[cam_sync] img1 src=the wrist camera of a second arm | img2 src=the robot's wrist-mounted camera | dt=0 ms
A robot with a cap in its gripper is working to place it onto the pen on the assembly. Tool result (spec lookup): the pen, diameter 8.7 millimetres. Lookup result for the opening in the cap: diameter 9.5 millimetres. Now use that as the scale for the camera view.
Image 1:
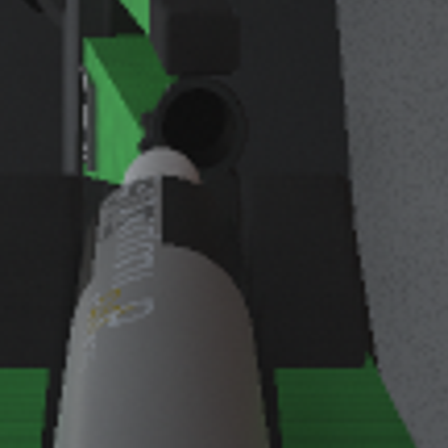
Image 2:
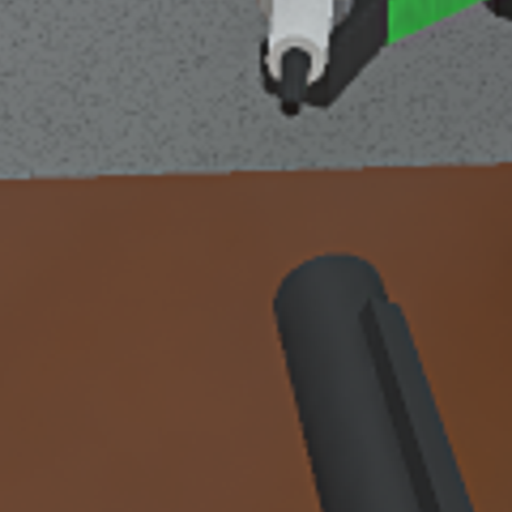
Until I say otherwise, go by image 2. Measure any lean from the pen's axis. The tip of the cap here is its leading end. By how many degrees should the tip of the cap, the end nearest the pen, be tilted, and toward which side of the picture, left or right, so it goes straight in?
14° to the right

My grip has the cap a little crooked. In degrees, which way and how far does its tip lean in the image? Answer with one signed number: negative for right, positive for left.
14°

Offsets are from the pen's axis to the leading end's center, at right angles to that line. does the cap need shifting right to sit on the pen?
no

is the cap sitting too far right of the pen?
yes

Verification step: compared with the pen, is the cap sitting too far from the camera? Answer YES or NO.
YES

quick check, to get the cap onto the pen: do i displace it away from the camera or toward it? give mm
toward the camera, 4.0 mm
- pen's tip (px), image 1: (161, 153)
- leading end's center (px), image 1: (199, 128)
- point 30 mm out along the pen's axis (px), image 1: (161, 78)
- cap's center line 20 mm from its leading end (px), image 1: (197, 122)
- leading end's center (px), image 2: (328, 296)
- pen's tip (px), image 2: (290, 108)
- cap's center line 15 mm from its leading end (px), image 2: (357, 397)
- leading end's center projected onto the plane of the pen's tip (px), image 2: (338, 138)
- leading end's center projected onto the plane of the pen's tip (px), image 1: (206, 212)
